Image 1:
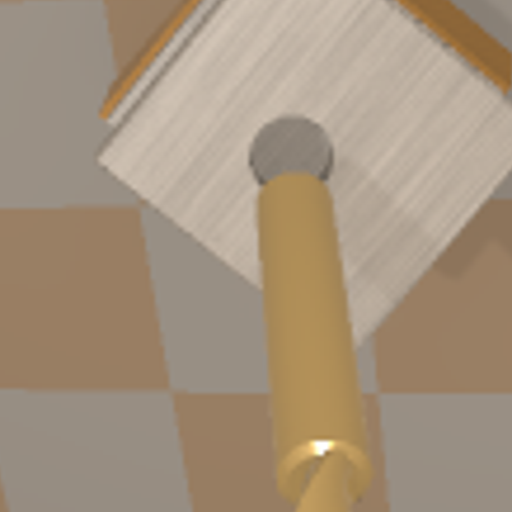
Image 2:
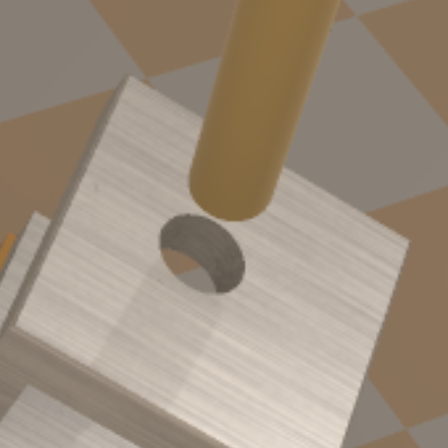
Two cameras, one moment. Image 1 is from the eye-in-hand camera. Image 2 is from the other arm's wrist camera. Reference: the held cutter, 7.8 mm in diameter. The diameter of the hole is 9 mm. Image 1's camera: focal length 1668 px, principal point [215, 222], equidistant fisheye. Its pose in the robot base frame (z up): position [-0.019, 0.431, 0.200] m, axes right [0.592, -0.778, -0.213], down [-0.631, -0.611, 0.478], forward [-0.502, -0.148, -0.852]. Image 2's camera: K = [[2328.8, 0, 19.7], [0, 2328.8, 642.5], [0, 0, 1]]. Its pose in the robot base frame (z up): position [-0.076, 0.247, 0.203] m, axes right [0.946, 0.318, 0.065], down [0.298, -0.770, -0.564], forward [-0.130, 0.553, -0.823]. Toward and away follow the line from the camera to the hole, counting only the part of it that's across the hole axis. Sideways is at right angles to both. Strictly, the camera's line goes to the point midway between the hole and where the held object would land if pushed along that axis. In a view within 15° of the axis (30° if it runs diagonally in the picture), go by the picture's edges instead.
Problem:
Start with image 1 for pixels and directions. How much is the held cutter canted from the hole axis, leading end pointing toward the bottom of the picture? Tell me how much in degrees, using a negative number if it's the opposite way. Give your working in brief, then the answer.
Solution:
Leading end at [293, 201]
30 mm back along its center line: [314, 389]
If it were straight, that would be at [310, 283]
The difference has a component of 111.5 px toward the bottom of the picture
At about 11.4 px/mm, that's 111.5 / 11.4 = 9.8 mm
Its back end leans asin(9.8 / 30) = 19° that way, so its leading end points toward the top of the picture
Answer: -19
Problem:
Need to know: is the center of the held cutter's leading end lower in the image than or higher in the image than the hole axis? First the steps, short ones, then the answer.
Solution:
Leading end at [293, 201], hole at [291, 157]
Gap along the axis ≈ 10.3 mm
Pushed straight in, it lands at [289, 179]
Its miss has a component of 22.3 px toward the bottom of the picture
Scale that way ≈ 9.29 px/mm
Offset = 22.3 / 9.29 = 2.4 mm
Answer: lower
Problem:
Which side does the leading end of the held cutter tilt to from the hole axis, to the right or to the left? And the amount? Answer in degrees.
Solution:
left, 1°
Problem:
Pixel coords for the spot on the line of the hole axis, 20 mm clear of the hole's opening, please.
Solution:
[301, 200]
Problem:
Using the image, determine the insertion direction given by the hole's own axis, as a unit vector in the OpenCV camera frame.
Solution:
[0.00, -0.24, 0.97]
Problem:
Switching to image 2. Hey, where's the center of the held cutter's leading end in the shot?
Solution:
[229, 188]
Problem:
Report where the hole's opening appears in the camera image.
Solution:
[202, 253]
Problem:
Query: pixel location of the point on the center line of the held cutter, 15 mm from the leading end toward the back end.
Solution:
[259, 93]
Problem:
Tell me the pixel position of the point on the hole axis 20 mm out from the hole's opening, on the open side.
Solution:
[304, 123]
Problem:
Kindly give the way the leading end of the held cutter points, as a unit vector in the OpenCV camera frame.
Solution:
[-0.08, 0.35, 0.93]
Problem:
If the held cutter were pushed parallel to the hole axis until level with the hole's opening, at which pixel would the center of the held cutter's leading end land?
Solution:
[179, 252]
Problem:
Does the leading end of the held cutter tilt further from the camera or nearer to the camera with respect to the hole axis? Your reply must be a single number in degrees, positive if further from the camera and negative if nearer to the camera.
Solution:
+16
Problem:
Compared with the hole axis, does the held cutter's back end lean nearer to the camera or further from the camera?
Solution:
nearer
